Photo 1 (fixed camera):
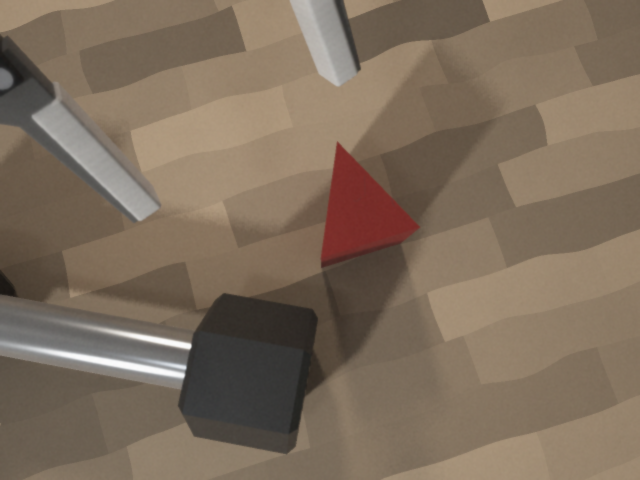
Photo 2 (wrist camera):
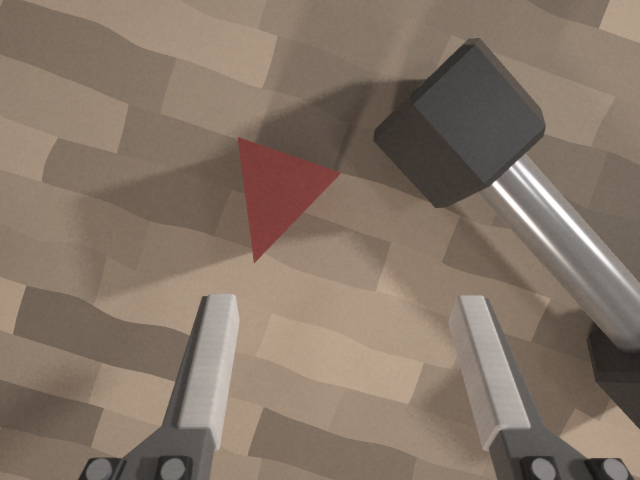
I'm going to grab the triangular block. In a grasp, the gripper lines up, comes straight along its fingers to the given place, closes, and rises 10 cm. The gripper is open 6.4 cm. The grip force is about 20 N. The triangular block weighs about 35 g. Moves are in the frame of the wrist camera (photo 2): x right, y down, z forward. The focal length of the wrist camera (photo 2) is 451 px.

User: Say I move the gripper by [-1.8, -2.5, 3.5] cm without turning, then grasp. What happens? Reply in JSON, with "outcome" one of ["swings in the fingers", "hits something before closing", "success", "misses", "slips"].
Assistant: {"outcome": "slips"}

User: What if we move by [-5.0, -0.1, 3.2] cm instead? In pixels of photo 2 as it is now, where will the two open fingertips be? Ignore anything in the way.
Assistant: [118, 292] and [291, 293]

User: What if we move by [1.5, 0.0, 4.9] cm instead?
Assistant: [297, 289] and [454, 290]

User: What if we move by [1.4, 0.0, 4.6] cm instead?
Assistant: [293, 290] and [452, 291]

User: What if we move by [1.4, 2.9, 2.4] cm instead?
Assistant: [291, 379] and [473, 380]

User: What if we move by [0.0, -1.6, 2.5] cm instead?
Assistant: [250, 253] and [431, 254]

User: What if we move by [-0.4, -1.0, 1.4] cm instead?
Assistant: [234, 271] and [428, 273]

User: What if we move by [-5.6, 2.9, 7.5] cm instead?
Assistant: [147, 345] and [284, 345]
